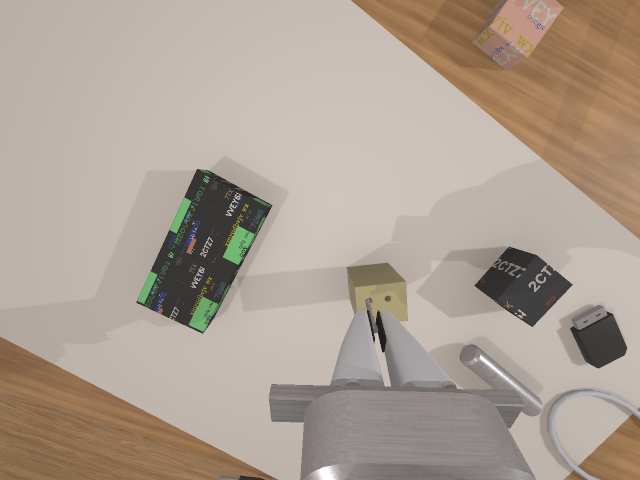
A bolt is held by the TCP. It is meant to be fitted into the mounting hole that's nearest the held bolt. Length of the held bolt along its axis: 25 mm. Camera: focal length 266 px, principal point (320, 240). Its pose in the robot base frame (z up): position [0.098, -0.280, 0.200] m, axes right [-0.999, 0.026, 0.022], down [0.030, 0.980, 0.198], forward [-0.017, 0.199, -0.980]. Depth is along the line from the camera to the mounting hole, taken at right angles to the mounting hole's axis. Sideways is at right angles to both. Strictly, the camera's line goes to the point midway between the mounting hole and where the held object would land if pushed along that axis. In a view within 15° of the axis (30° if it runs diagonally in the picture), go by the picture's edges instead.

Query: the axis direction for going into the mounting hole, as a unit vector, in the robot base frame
[0.00, 0.00, -1.00]
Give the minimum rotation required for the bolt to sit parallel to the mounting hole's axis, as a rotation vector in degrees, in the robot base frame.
[16, -3, 0]
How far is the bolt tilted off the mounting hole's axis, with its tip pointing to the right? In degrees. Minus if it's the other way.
9
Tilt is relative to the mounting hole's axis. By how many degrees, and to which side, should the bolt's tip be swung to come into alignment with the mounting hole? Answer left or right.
9 degrees, left
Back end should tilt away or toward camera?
toward
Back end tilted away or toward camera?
away
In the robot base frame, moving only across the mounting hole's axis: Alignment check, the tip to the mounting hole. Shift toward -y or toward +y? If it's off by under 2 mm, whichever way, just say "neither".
+y
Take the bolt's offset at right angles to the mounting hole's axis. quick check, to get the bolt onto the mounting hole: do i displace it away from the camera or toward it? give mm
away from the camera, 4 mm
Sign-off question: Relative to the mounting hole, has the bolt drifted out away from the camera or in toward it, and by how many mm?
In toward the camera, 4 mm
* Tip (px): (367, 299)
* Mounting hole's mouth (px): (369, 301)
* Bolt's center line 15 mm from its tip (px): (371, 317)
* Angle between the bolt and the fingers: 0°
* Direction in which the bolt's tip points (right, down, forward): [0.02, -0.46, 0.89]
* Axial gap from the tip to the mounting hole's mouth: 6 mm
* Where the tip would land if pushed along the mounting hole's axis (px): (365, 296)
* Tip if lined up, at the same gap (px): (371, 305)
